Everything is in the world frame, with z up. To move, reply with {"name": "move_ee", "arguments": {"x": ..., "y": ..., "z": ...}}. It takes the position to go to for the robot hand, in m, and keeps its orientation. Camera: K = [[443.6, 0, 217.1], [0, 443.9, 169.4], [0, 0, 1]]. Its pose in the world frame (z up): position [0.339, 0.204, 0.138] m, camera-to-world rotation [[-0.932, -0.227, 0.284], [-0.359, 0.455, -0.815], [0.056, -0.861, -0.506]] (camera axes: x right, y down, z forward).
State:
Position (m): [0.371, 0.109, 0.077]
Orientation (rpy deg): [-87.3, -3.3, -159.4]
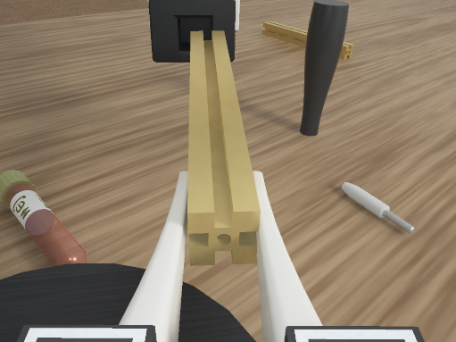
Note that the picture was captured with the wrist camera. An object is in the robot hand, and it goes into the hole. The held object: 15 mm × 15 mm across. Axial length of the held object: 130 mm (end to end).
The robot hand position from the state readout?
[0.371, 0.109, 0.077]

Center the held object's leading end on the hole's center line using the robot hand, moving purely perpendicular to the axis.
{"name": "move_ee", "arguments": {"x": 0.377, "y": 0.111, "z": 0.079}}
